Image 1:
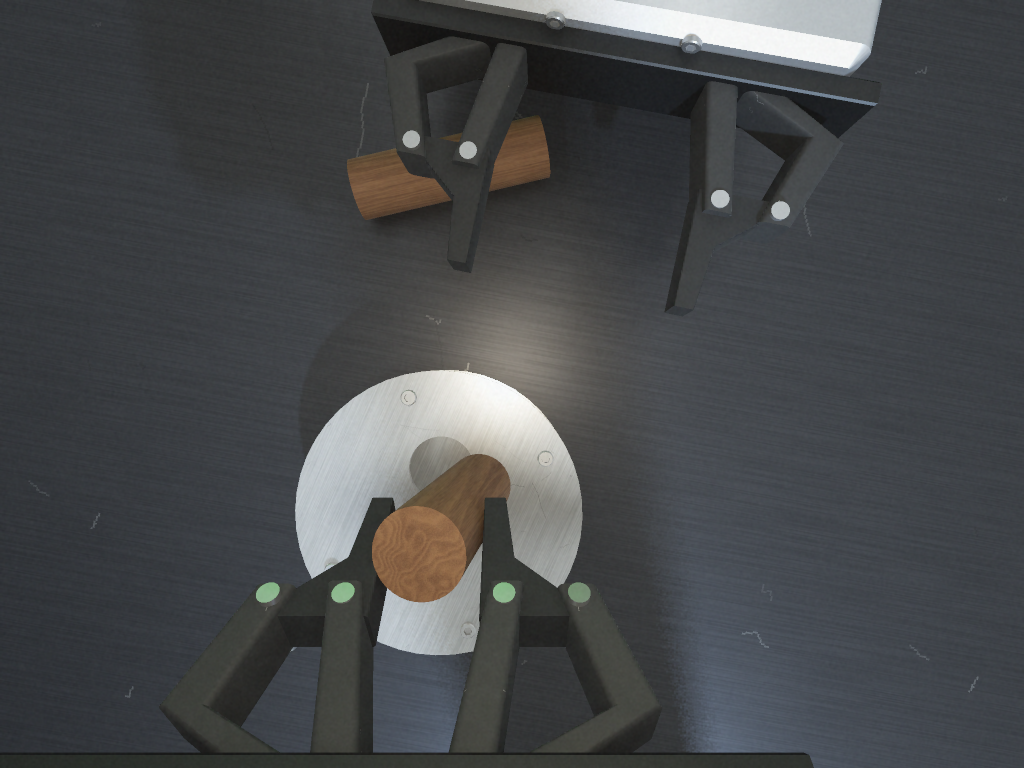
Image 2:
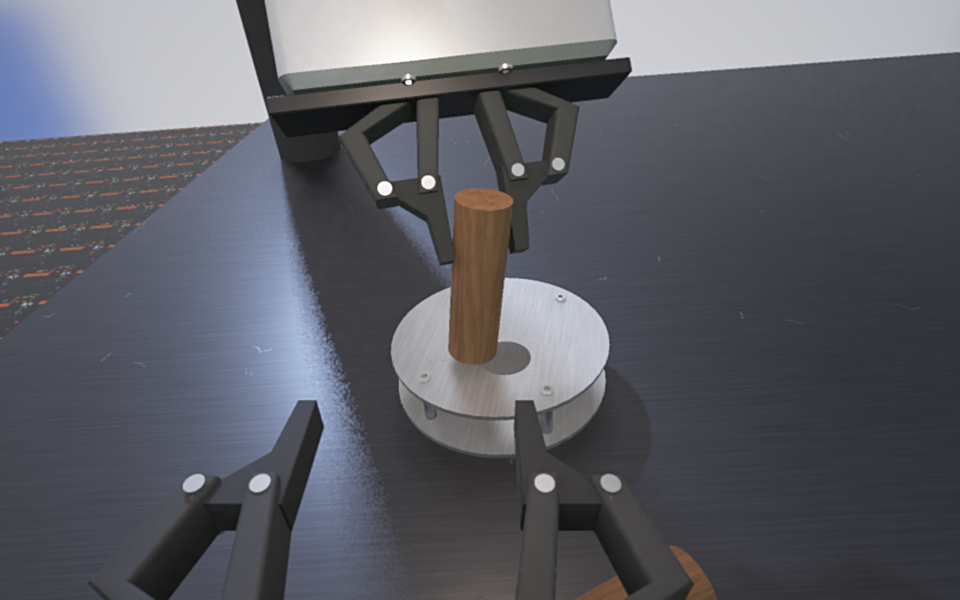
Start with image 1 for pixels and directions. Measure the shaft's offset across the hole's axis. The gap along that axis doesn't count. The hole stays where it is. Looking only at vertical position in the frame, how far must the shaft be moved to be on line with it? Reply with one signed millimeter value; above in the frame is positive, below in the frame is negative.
+5 mm
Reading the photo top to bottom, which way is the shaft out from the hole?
Toward the bottom
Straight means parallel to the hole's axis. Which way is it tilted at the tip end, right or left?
right
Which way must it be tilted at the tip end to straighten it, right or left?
left
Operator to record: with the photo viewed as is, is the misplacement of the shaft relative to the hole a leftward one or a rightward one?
Rightward
